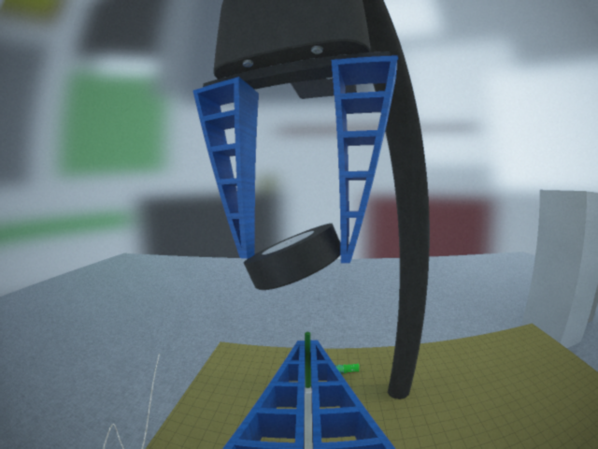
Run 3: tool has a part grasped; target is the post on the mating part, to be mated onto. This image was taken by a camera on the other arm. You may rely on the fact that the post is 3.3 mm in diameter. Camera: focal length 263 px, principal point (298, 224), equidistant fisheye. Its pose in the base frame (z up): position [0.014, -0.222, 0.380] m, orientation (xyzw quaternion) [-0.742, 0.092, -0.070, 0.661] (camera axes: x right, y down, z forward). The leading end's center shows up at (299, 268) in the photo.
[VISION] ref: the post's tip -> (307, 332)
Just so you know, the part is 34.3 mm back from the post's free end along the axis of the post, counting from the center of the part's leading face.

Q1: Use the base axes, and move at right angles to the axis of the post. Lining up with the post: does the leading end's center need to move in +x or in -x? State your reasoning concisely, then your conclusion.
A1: Move right ≈ 3.6 mm, along [0.97, -0.24, 0.00]
Move away from the camera ≈ -0.8 mm, along [0.24, 0.97, -0.04]
x: 3.6 × 0.97 + -0.8 × 0.24 = 3.3 mm
Answer: +x
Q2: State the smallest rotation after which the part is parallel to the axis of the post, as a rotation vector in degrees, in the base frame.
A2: [6, 21, -1]
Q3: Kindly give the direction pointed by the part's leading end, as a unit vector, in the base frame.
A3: [0.36, -0.14, -0.92]
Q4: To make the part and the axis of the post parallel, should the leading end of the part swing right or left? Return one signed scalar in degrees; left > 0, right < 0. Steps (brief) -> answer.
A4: Leading end at (299, 268)
10 mm back along its center line: (290, 249)
If it were straight, that would be at (298, 247)
The difference has a component of 8.0 px left
At about 2.12 px/mm, that's 8.0 / 2.12 = 3.8 mm
Its tail end leans asin(3.8 / 10) = 22° that way, so its leading end points right
Answer: +22
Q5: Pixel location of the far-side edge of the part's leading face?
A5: (299, 258)
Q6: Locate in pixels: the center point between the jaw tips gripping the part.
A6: (294, 259)
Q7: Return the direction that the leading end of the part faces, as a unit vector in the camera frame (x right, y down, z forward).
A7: [0.40, 0.92, 0.06]
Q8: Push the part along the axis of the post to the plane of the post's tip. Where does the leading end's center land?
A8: (300, 332)
